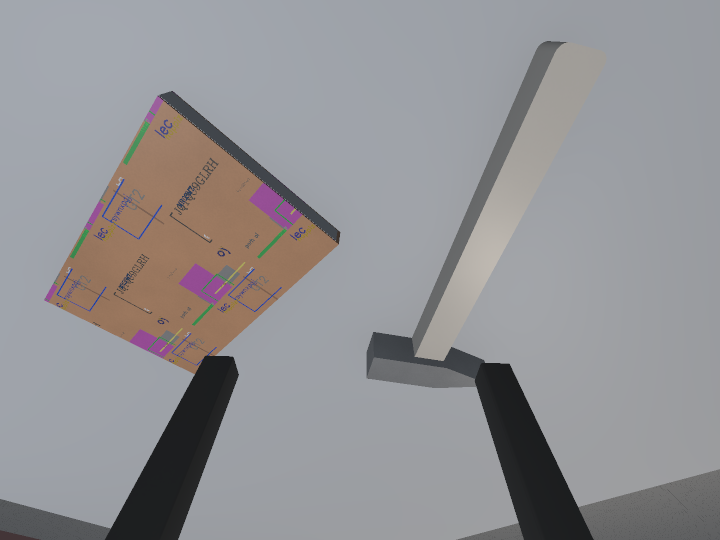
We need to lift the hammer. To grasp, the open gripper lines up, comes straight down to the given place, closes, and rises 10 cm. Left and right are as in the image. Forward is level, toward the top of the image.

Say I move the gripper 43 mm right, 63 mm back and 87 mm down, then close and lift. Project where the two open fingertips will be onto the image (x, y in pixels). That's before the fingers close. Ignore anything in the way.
(368, 318) and (488, 321)

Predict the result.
It's held firmly, and lifts cleanly.
